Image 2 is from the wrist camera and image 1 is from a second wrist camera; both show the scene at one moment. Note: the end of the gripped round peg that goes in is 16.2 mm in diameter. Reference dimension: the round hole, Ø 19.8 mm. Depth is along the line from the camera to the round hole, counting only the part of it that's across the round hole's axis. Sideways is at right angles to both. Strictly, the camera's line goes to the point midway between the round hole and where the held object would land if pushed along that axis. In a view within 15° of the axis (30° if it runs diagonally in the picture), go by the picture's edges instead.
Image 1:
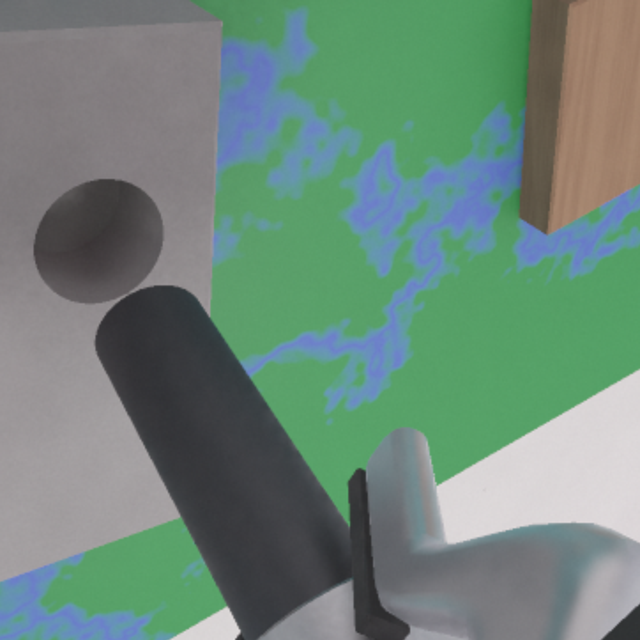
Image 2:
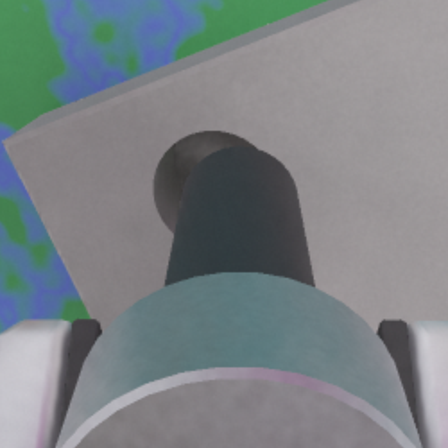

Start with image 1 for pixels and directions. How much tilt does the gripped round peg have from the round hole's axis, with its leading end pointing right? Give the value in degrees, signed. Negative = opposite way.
6

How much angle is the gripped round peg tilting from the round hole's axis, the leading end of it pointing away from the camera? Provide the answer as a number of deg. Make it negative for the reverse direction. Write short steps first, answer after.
Leading end at [145, 323]
50 mm back along its center line: [313, 606]
If it were straight, that would be at [342, 566]
The difference has a component of 14.4 px away from the camera
At about 4.5 px/mm, that's 14.4 / 4.5 = 3.2 mm
Its tail end leans asin(3.2 / 50) = 4° that way, so its leading end points towards the camera
Final answer: -4

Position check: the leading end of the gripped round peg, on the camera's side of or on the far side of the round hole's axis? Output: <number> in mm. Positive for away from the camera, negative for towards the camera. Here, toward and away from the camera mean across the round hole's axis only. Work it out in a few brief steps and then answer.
Image 1: leading end at [145, 323], round hole at [101, 244]
Image 2: leading end at [239, 198], round hole at [215, 193]
Let g be the gap along the axis, d the offset away from image 1's camera, and s the offset to the right in image 1
s ≈ -2.4 mm
In image 1 it looks 12.1 mm out along the axis: 0.56 g + 0.83 d + 0.01 s = 12.1
In image 2 it looks -0.8 mm out along the axis: 0.34 g - 0.92 d - 0.18 s = -0.8
Solving: g = 12.7 mm, d = 6.0 mm
Final answer: 6.0
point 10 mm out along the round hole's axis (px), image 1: [129, 276]
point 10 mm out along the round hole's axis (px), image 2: [204, 214]
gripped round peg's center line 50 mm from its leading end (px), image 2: [239, 387]
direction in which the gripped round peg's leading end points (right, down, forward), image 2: [0.00, -0.44, 0.90]
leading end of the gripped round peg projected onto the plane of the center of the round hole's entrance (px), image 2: [250, 172]
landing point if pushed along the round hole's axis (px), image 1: [111, 280]
